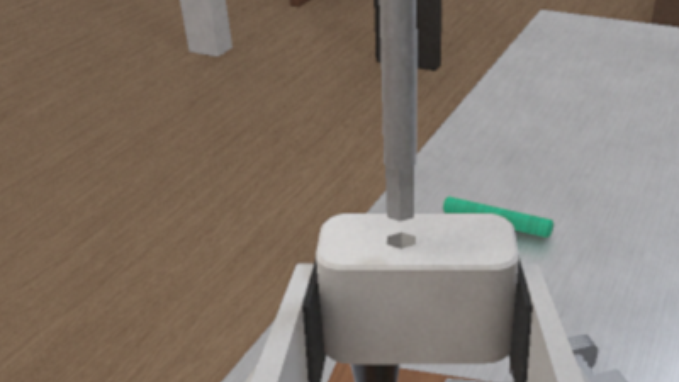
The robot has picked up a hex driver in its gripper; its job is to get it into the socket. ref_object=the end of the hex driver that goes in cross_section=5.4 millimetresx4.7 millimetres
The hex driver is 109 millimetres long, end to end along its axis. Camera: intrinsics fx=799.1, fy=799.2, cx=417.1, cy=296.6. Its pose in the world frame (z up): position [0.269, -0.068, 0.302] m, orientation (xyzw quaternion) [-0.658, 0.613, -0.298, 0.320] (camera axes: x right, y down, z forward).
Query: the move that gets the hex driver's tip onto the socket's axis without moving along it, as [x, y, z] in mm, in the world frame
[3.1, 0.3, -0.2]
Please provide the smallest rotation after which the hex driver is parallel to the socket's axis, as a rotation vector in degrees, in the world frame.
[0, 0, 0]
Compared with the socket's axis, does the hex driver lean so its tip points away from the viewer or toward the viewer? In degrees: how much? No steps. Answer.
0 degrees
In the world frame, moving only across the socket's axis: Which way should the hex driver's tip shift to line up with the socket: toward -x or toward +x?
+x
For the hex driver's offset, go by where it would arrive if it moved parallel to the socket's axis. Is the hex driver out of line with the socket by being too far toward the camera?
Yes
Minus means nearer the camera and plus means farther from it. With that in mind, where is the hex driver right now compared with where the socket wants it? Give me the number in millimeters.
-3.1 mm
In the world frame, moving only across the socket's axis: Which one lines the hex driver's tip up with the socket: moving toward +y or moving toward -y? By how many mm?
0.3 mm +y
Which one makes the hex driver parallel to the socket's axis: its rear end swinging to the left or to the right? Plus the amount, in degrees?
0 degrees
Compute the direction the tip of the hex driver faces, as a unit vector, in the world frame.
[-0.06, 0.00, -1.00]
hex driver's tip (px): (400, 215)
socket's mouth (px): (401, 240)
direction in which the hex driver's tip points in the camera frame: [0.00, 0.82, 0.57]
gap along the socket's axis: 6.9 mm
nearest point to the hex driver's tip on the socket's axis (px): (400, 206)
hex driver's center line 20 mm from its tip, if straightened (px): (399, 105)
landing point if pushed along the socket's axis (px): (401, 249)
